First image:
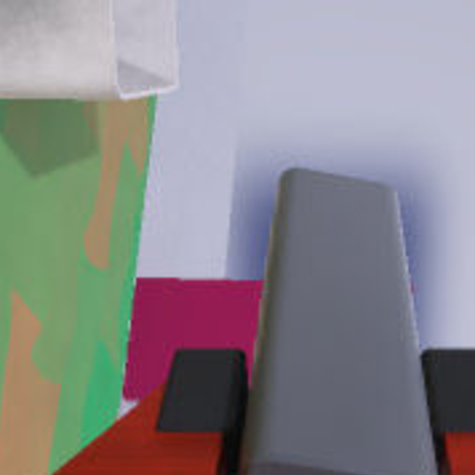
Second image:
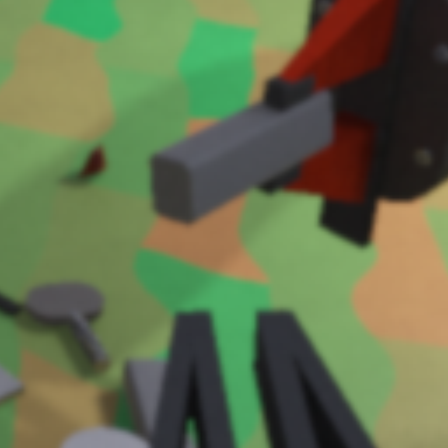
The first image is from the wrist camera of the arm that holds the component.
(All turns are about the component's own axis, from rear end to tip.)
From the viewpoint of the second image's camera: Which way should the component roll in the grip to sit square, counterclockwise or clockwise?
clockwise
